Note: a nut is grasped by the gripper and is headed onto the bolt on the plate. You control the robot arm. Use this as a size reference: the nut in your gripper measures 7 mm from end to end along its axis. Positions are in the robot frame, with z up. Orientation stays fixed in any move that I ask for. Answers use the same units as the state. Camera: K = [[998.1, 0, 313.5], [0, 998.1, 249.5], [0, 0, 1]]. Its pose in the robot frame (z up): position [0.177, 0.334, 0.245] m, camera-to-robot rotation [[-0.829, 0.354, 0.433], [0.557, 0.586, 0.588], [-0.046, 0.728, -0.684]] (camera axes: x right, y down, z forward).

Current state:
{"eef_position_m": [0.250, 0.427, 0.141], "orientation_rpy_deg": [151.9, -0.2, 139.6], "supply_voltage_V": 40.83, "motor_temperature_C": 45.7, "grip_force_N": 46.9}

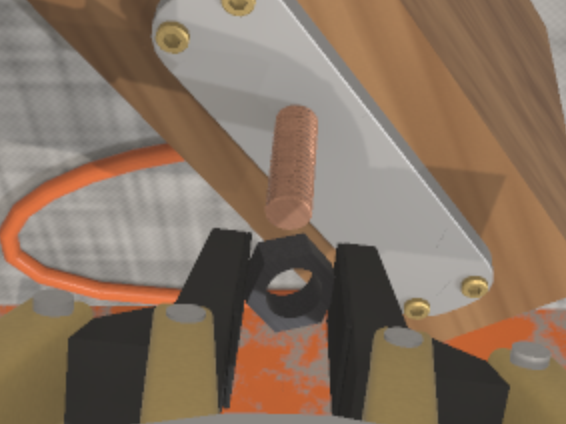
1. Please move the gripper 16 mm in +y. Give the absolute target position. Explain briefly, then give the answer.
Now at [0.250, 0.427, 0.141]
Move by [0.000, 0.016, 0.000]
x: 0.250 + 0.000 = 0.250
y: 0.427 + 0.016 = 0.443
z: 0.141 + 0.000 = 0.141
=> [0.250, 0.443, 0.141]
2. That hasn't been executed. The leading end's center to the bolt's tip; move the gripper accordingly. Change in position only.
[-0.001, -0.001, -0.012]
